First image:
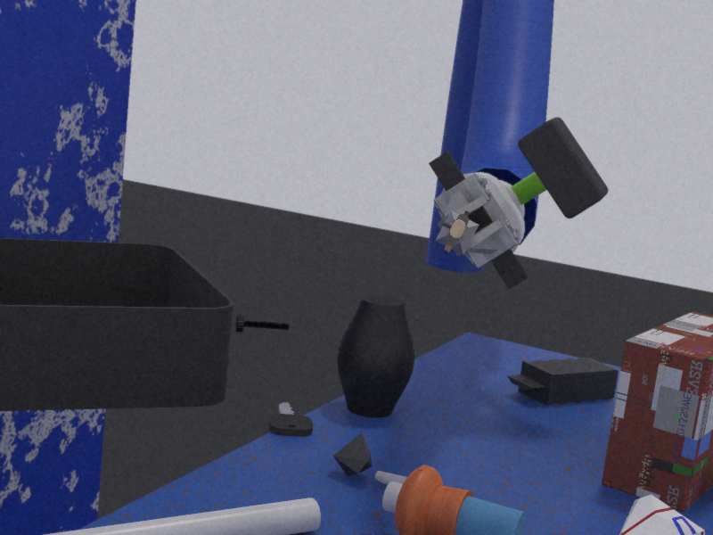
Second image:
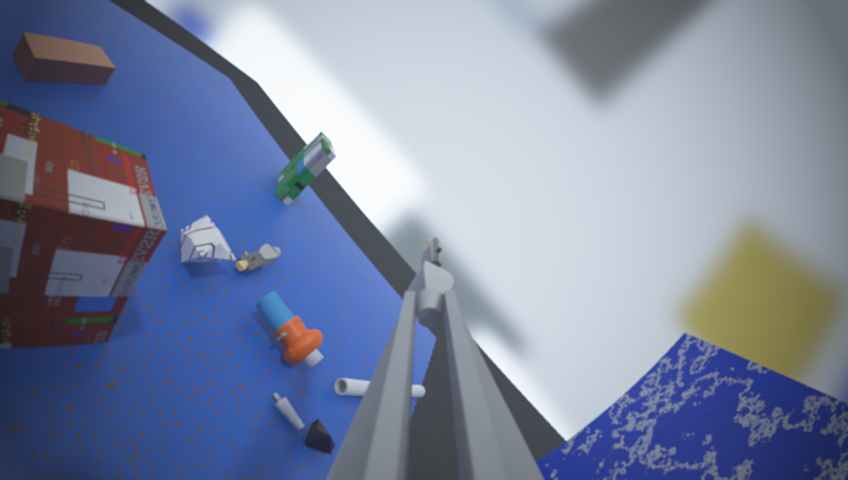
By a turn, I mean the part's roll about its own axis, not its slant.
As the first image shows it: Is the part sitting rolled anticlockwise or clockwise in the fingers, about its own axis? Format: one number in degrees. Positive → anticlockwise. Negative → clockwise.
30

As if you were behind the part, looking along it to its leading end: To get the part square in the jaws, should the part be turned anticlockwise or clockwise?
anticlockwise

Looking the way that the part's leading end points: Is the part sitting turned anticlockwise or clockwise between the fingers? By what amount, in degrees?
clockwise, 30 degrees
